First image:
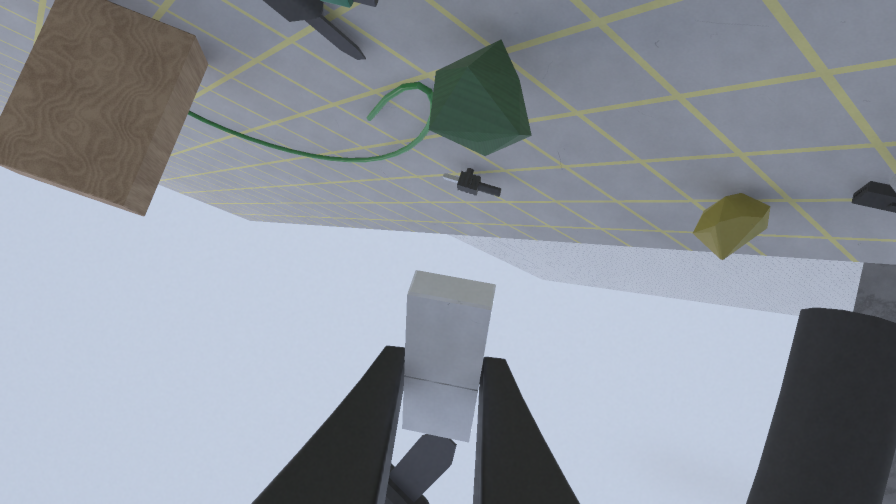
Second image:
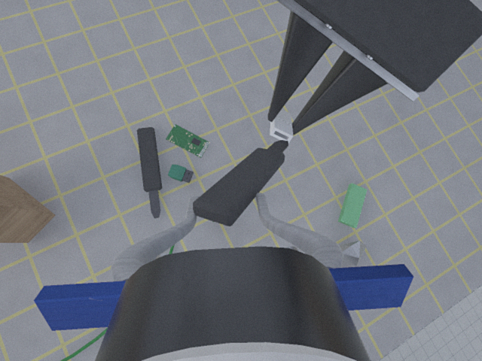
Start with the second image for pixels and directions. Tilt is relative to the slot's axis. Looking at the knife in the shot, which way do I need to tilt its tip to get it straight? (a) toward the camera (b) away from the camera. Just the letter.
a
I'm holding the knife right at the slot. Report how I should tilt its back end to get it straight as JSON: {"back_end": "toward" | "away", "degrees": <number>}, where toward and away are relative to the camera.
{"back_end": "away", "degrees": 11}
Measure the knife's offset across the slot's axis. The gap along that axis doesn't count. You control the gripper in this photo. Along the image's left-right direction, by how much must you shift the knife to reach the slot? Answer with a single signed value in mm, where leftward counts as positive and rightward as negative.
+2.3 mm
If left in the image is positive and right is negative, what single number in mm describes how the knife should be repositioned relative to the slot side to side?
+2.3 mm
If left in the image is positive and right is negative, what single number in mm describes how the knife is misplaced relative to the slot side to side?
-2.3 mm
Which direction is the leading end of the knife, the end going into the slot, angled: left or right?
right
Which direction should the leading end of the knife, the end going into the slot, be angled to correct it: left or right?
left
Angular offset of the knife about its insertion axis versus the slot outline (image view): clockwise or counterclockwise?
counterclockwise
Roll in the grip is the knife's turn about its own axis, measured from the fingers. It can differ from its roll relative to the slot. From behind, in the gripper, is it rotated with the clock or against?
with
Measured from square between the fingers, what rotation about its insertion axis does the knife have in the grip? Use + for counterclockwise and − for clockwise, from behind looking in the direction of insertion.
-4°
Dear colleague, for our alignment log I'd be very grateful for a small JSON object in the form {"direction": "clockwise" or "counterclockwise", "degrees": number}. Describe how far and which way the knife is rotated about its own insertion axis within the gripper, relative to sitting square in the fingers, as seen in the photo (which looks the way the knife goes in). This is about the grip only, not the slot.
{"direction": "clockwise", "degrees": 4}
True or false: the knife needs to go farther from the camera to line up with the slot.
False
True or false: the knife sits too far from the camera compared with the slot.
True
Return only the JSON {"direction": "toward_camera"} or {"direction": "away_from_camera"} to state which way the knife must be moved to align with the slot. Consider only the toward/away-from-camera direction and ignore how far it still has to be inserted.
{"direction": "toward_camera"}
